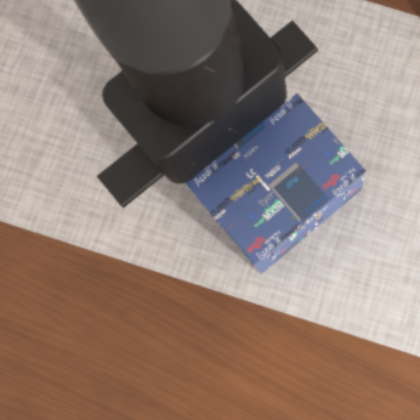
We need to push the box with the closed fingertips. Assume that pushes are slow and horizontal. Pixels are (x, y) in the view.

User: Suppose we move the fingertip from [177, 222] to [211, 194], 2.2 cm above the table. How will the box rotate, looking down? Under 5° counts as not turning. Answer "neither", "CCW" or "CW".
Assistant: CW
